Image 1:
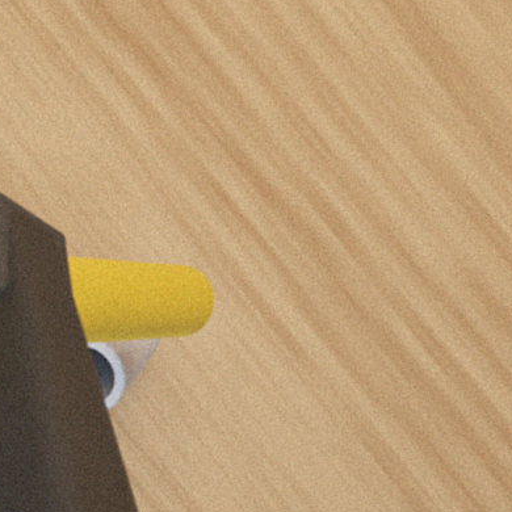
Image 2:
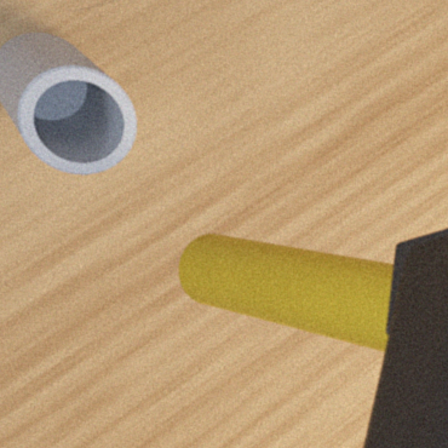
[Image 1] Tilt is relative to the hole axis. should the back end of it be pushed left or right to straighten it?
right
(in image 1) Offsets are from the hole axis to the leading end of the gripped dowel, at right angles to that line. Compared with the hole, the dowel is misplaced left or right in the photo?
Right
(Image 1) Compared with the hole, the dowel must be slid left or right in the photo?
Left
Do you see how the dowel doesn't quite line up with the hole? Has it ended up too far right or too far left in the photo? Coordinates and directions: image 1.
It's ended up too far right.
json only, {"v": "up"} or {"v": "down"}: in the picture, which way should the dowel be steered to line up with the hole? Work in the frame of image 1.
{"v": "down"}
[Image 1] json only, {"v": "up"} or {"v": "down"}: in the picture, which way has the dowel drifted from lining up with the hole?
{"v": "up"}
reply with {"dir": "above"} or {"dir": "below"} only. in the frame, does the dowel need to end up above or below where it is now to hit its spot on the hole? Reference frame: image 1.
{"dir": "below"}
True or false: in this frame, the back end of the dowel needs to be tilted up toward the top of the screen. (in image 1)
False
